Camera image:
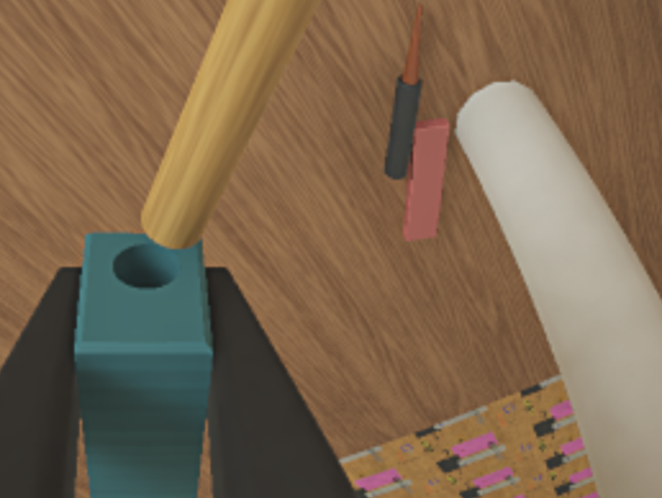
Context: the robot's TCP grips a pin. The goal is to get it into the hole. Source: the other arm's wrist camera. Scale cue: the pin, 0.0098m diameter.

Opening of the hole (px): [146, 265]
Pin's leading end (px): [171, 223]
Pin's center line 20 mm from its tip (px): [214, 129]
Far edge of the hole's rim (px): [147, 244]
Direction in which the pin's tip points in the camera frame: [-0.27, 0.62, 0.74]
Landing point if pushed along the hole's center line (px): [170, 248]
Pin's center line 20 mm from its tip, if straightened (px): [175, 108]
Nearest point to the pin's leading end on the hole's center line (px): [146, 240]
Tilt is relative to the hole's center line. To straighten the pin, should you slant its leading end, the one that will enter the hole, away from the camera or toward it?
toward
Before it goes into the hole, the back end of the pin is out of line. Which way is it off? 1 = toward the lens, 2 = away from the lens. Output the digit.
1
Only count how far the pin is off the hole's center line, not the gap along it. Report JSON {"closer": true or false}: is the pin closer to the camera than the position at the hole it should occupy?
{"closer": false}
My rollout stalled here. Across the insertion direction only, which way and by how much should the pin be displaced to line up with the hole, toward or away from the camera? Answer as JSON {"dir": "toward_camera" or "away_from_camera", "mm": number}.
{"dir": "toward_camera", "mm": 4.2}
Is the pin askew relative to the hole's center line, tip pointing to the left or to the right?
Left
